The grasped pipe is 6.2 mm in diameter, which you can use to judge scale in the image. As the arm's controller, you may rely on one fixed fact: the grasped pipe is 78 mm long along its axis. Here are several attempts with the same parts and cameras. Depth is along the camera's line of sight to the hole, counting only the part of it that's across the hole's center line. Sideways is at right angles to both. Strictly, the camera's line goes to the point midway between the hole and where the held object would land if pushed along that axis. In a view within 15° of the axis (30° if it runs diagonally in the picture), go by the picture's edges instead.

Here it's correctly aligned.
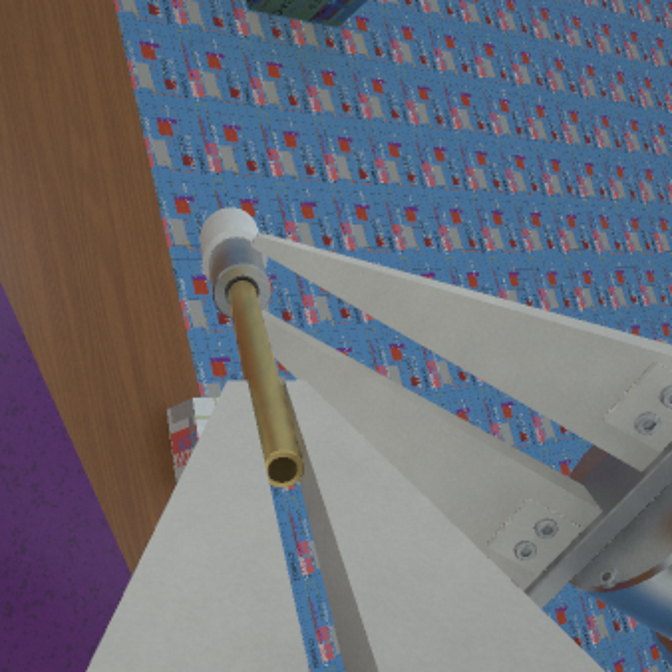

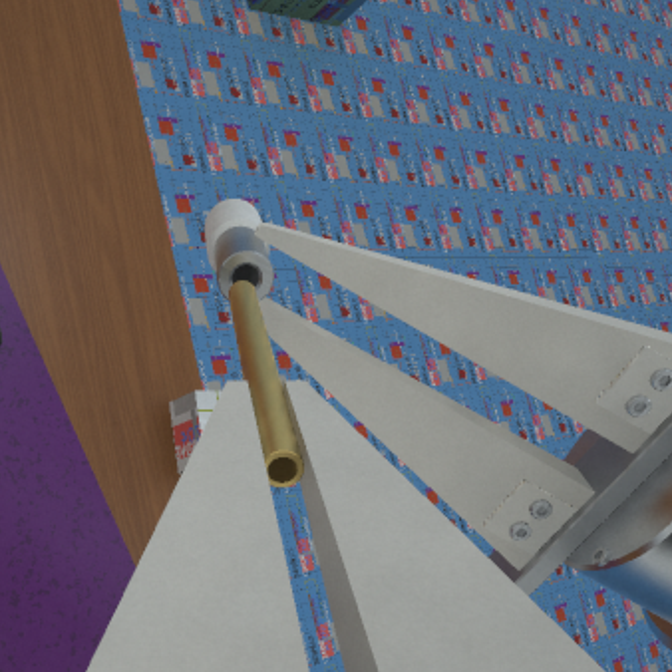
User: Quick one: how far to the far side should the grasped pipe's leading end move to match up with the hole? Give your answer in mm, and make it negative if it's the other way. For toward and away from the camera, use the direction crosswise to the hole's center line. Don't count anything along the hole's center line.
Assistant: -0.4

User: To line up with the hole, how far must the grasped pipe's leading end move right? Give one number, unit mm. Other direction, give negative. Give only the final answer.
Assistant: 1.6

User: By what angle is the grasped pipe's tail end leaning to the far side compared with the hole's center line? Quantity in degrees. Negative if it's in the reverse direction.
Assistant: 0
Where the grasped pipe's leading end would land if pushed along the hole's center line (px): (239, 282)

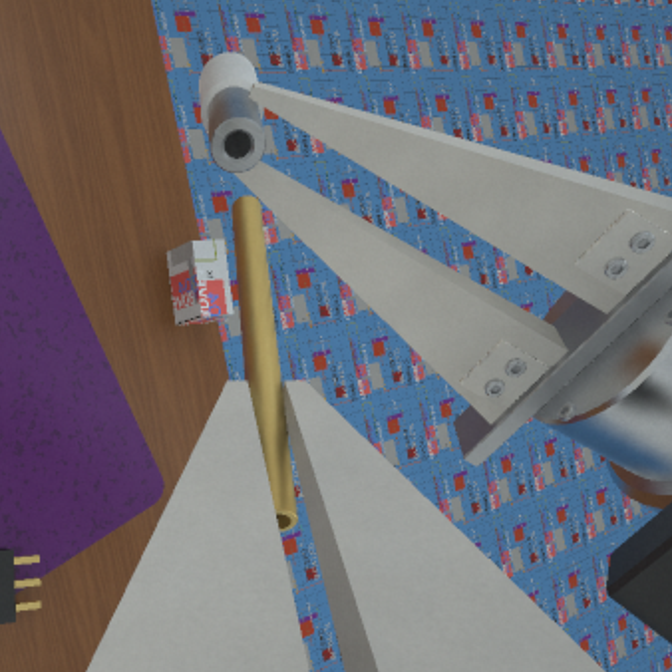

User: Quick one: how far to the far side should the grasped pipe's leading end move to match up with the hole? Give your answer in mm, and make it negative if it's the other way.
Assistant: -2.0

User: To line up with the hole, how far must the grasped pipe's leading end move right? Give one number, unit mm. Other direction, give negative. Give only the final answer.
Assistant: 0.4

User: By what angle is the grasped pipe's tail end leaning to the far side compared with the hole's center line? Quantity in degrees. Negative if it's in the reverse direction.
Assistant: 11
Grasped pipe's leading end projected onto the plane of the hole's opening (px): (237, 154)

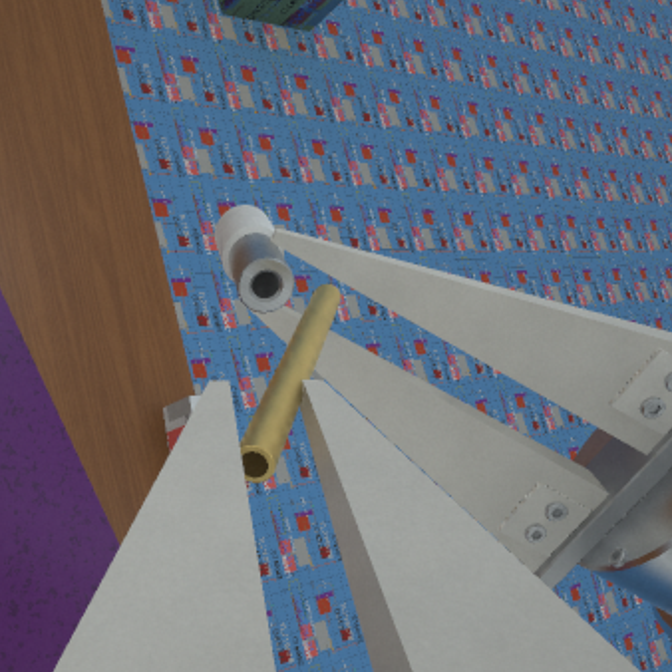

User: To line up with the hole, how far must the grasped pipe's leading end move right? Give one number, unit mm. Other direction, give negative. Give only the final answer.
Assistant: -10.6
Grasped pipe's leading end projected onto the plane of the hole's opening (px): (318, 284)

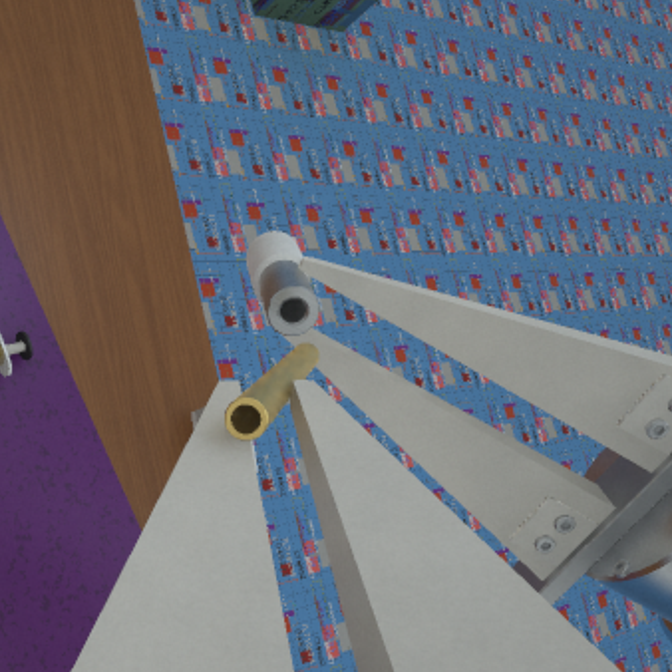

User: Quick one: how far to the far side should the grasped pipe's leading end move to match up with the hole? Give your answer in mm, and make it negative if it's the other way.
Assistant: -2.3

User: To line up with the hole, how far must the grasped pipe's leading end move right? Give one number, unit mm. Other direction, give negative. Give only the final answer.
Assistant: 0.9

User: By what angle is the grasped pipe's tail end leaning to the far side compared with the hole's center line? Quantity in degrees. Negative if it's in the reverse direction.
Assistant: -20
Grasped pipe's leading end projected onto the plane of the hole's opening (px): (292, 321)

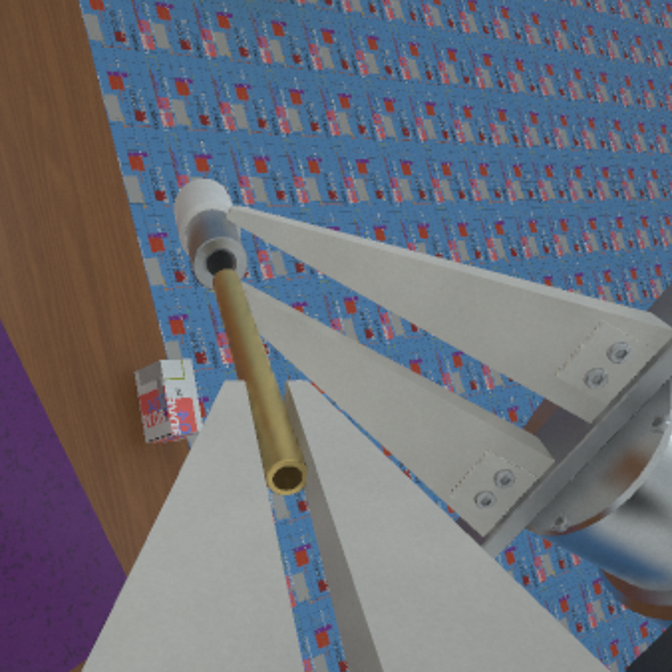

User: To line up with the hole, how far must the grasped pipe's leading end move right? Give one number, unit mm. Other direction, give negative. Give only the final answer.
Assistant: -0.1

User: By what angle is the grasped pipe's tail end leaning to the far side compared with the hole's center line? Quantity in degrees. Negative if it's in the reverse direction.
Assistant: 0
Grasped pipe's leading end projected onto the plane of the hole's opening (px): (220, 264)

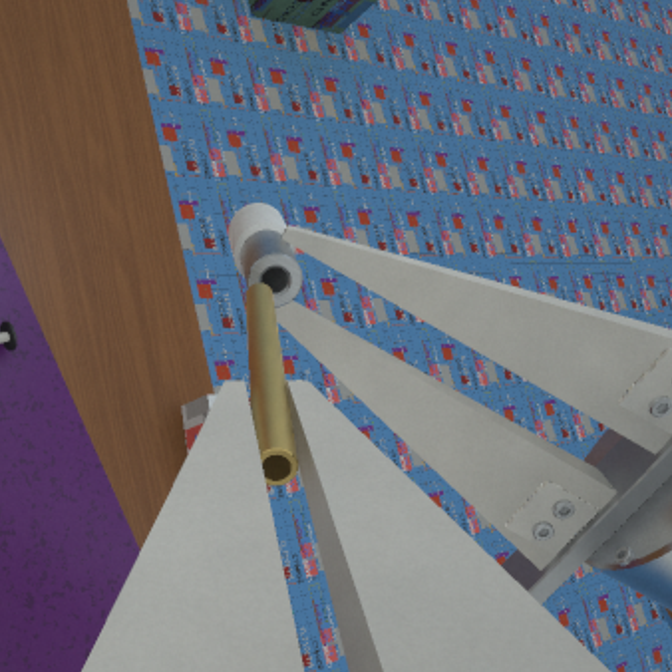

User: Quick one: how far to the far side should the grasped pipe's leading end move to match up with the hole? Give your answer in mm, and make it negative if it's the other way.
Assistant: 1.8

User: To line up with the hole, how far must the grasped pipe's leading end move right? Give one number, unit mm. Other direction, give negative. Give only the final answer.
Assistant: 4.4

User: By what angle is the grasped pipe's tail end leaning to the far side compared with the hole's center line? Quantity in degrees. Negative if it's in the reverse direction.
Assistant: -1
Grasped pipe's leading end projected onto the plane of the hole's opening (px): (254, 281)
